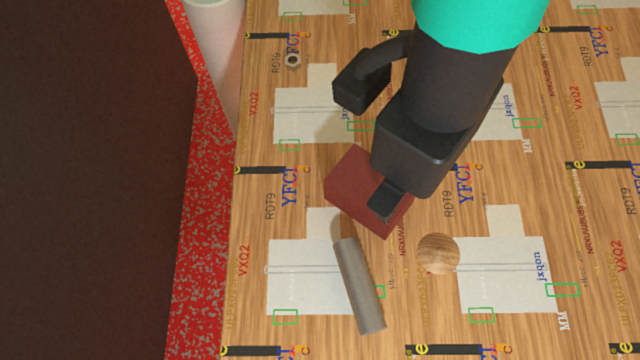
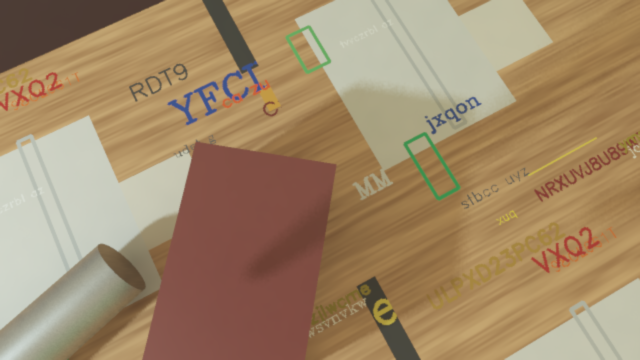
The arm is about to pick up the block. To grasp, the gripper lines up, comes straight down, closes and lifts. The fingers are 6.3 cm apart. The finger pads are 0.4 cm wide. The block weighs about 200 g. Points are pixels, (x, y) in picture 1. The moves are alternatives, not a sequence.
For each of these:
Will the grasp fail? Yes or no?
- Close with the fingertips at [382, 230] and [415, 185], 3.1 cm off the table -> No
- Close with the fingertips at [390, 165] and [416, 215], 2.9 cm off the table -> Yes
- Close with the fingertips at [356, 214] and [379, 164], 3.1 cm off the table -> No
